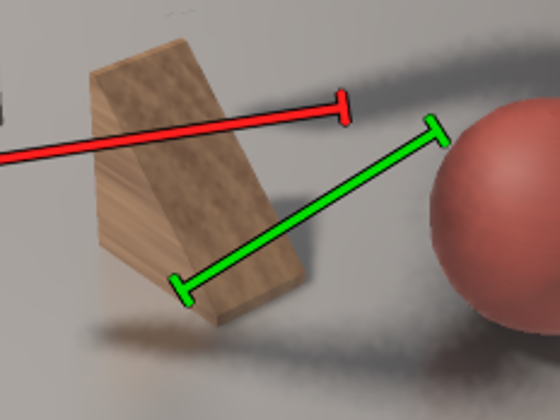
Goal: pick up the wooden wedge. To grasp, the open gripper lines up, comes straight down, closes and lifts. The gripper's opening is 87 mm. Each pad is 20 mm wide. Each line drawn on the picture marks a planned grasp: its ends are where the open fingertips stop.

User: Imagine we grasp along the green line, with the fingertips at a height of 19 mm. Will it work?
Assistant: No
